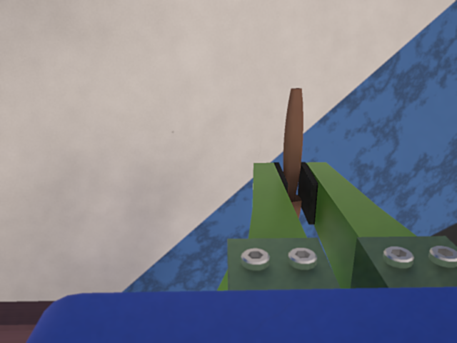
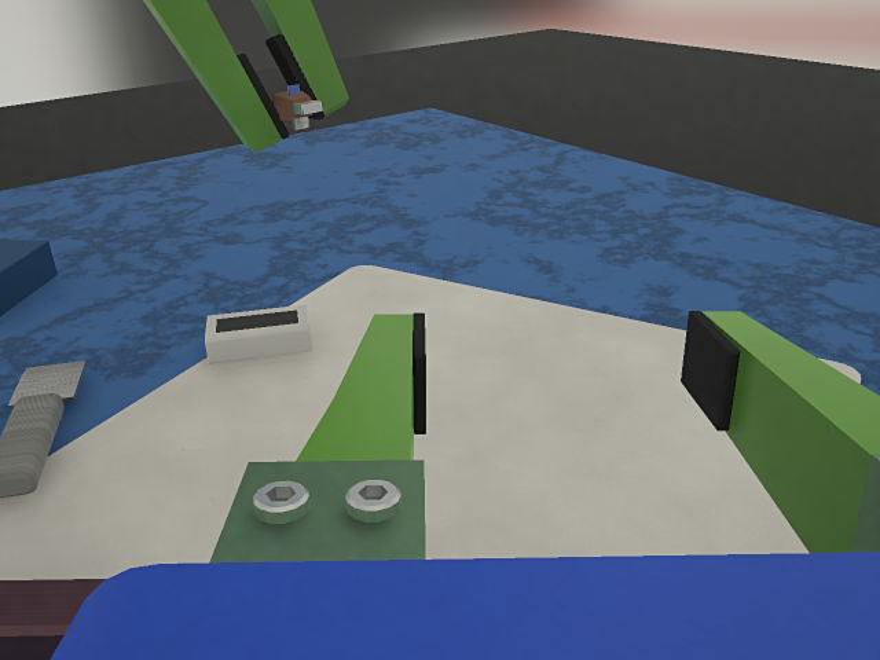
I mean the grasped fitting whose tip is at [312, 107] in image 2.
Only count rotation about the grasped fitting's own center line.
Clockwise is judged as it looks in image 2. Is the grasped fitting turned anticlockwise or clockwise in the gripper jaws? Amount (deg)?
clockwise, 17°
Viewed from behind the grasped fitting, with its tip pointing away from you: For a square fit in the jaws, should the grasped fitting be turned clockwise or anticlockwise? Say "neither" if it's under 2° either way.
clockwise
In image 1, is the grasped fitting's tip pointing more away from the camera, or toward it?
away
